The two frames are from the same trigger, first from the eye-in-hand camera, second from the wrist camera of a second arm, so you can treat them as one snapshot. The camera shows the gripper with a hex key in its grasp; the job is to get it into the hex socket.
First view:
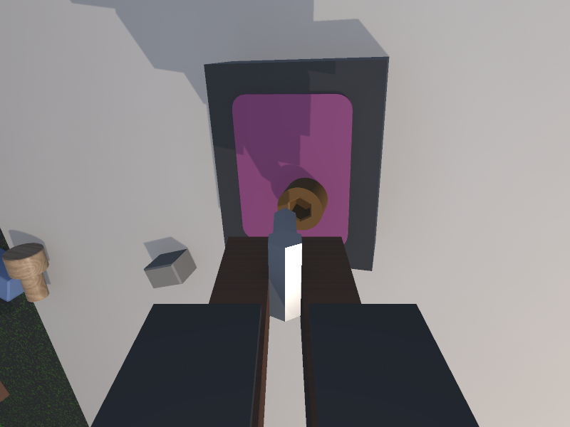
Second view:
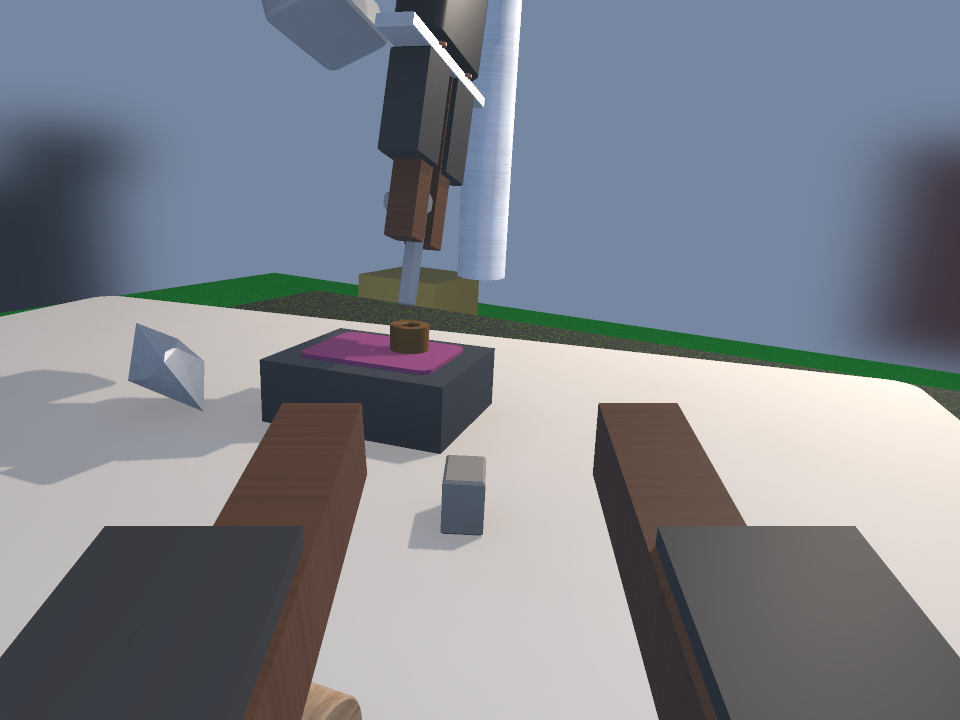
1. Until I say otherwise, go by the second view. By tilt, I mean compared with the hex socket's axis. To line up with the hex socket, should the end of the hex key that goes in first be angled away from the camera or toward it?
away
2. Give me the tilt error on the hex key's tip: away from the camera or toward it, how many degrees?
Toward the camera, 14°
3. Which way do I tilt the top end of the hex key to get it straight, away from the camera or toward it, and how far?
Toward the camera, 14 degrees
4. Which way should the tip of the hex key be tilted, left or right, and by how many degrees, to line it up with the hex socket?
Right, 6 degrees
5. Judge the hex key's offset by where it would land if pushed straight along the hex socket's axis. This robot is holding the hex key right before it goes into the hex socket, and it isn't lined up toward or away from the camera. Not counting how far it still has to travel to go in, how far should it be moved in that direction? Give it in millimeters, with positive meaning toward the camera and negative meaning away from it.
-2.9 mm
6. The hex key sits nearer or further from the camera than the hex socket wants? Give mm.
Nearer, 2.9 mm.
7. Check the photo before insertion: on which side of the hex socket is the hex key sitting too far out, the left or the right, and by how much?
The left, 1.9 mm
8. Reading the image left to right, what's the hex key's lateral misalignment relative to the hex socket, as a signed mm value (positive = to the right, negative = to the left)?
-1.9 mm
